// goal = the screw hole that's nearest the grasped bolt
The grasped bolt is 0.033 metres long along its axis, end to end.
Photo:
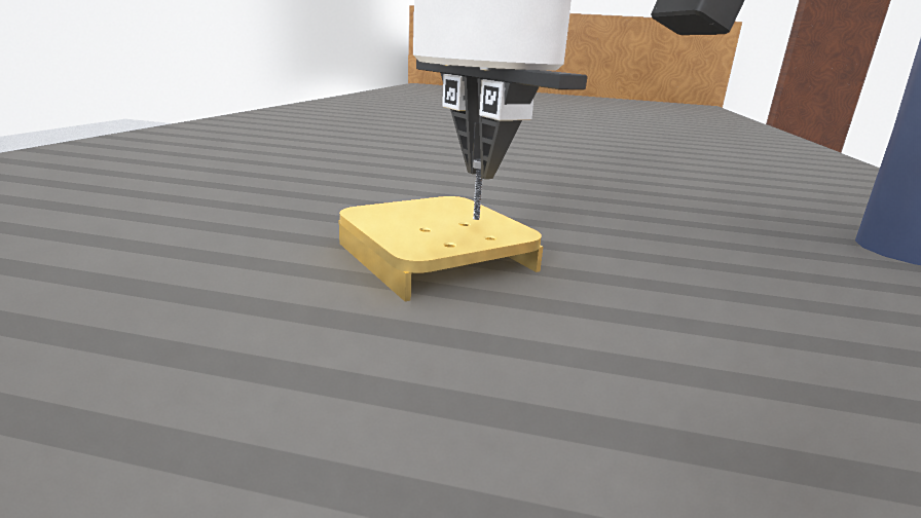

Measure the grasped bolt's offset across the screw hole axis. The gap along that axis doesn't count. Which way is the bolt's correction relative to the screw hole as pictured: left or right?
Left
